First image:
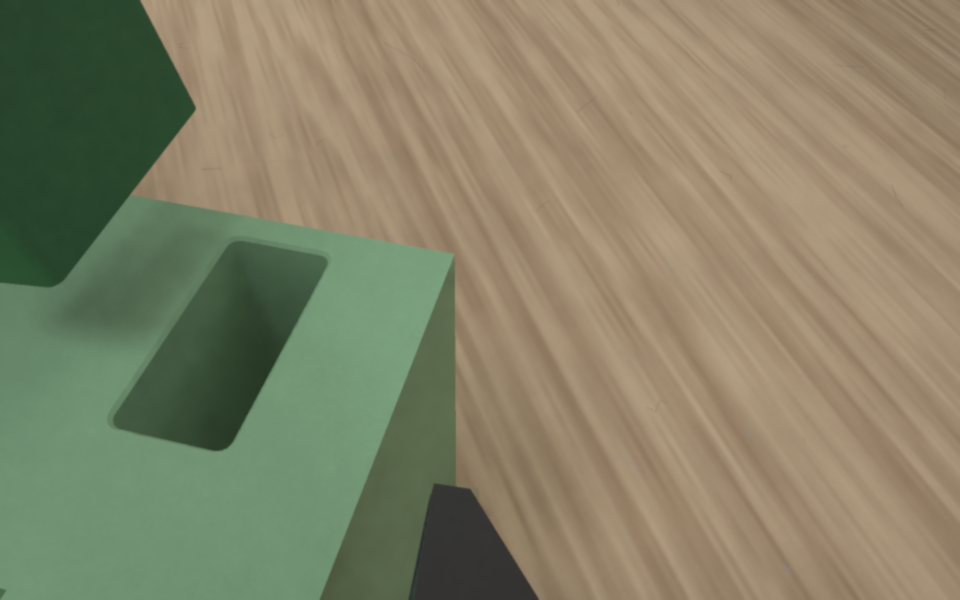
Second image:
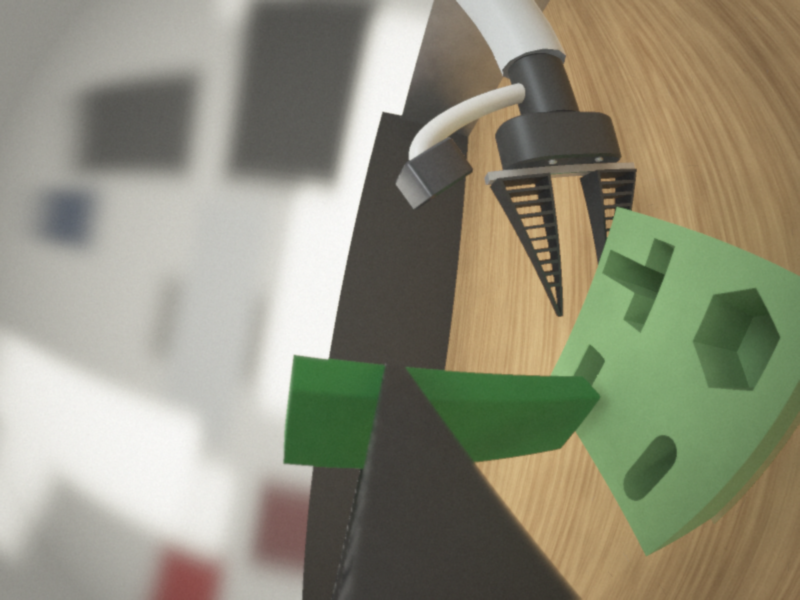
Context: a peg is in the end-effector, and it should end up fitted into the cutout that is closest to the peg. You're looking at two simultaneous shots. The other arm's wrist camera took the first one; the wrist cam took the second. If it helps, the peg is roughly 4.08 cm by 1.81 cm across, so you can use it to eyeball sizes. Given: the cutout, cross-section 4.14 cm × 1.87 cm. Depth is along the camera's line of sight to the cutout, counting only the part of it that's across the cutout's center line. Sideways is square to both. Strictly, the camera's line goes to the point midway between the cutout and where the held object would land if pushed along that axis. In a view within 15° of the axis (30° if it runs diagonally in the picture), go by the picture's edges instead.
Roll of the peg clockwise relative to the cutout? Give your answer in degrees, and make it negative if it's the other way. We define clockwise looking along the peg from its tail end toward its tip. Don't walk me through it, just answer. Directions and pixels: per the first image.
2
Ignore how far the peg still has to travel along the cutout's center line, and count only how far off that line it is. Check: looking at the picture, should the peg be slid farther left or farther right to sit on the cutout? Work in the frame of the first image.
Farther right
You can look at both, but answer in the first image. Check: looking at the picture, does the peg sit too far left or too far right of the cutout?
Too far left
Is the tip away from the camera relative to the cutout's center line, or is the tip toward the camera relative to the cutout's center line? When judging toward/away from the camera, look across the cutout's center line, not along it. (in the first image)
Away
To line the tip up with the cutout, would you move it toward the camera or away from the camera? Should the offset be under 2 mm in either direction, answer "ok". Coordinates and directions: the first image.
Toward
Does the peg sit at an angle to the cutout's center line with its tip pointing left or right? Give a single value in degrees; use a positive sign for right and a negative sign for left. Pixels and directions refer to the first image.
11
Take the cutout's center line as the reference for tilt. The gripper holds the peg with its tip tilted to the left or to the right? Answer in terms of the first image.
The tip is tilted to the right.
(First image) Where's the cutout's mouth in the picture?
[228, 331]
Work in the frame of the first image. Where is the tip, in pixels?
[87, 185]
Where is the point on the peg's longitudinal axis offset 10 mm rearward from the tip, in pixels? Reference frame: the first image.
[51, 132]
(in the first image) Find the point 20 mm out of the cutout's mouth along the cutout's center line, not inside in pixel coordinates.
[200, 237]
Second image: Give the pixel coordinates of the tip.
[570, 414]
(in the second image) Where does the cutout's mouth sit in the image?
[581, 380]
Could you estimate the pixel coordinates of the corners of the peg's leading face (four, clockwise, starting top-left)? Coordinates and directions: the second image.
[581, 374], [601, 396], [559, 450], [543, 428]
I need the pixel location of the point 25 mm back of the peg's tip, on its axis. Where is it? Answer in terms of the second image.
[540, 417]
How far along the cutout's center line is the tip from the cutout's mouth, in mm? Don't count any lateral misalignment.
18.6 mm
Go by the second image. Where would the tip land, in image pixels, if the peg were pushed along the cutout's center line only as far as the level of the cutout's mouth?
[594, 414]
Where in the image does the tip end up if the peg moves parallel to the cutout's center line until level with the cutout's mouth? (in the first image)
[123, 272]
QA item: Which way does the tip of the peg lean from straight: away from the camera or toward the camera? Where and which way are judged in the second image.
The tip leans 11° away from the camera.
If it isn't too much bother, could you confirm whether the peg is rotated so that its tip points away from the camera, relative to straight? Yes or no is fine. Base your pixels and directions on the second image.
Yes
